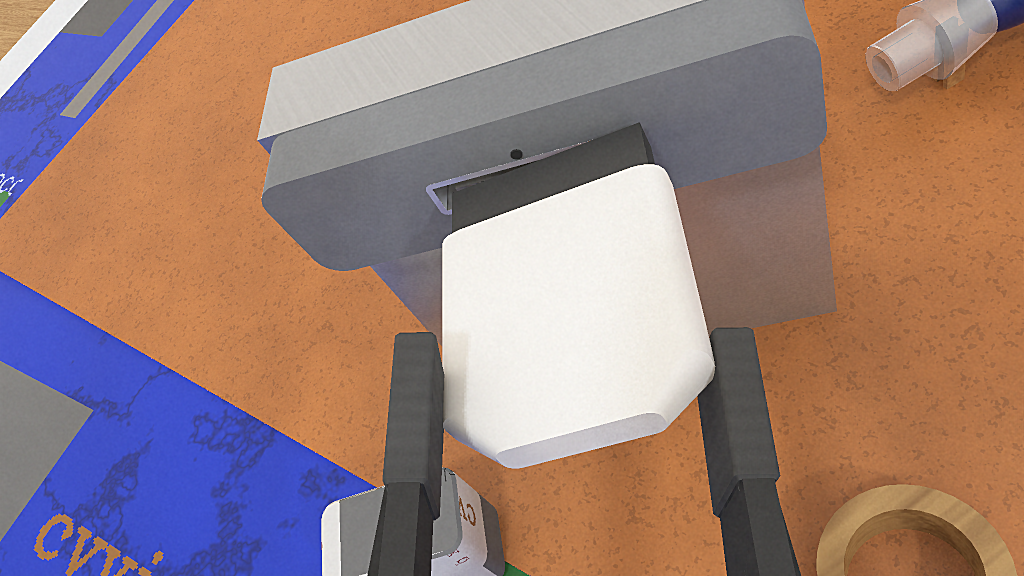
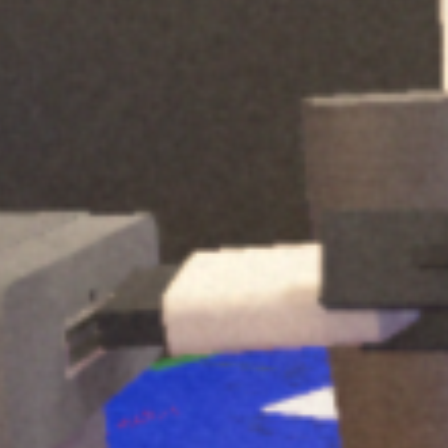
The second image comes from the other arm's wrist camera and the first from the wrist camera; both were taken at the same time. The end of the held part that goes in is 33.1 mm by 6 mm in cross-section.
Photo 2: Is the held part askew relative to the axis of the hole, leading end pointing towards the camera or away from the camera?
towards

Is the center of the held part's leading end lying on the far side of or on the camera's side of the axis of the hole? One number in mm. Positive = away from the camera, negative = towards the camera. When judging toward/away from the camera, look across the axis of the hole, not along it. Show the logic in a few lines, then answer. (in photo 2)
Photo 2: leading end at [118, 306], hole at [94, 331]
Photo 1: leading end at [549, 170], hole at [528, 176]
Let g be the gap along the axis, d the offset away from photo 2's camera, and s the offset downward in photo 2
s ≈ -3.9 mm
In photo 2 it looks 3.9 mm out along the axis: 0.97 g + 0.26 d = 3.9
In photo 1 it looks 3.4 mm across the axis (right is positive): 0.99 d + 0.16 s = 3.4
Solving: g = 2.9 mm, d = 4.1 mm
=> +4.1

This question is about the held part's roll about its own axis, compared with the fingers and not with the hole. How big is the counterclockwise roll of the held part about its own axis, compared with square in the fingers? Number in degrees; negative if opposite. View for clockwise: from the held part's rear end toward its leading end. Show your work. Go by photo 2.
Across its leading end, its midline runs from [115, 288] to [120, 324]
Square in the fingers, that would run from [117, 288] to [118, 324]
So it's rolled about 24° counterclockwise
=> +24

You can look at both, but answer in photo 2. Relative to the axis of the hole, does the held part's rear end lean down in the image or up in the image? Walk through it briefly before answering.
Leading end at [118, 306]
30 mm back along its center line: [300, 293]
If it were straight, that would be at [300, 302]
The difference has a component of 8.6 px up in the image
At about 6.22 px/mm, that's 8.6 / 6.22 = 1.4 mm
Its rear end leans asin(1.4 / 30) = 3° that way, so its leading end points down in the image
=> up

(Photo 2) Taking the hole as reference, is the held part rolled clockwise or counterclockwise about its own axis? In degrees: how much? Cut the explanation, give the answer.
4° counterclockwise
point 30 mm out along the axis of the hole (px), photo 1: [534, 325]
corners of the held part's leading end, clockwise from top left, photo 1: [451, 192], [639, 121], [651, 146], [468, 213]
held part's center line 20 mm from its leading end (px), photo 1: [559, 264]
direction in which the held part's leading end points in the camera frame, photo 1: [-0.05, -0.79, 0.61]
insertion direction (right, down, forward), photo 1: [-0.02, -0.82, 0.57]
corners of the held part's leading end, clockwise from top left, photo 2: [133, 267], [137, 301], [100, 350], [95, 312]
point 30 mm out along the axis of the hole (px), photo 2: [278, 327]
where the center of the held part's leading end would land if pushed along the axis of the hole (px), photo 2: [100, 307]
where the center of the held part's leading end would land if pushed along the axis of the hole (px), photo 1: [548, 156]

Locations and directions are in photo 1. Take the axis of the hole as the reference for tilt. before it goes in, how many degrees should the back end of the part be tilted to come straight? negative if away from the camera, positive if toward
-3°
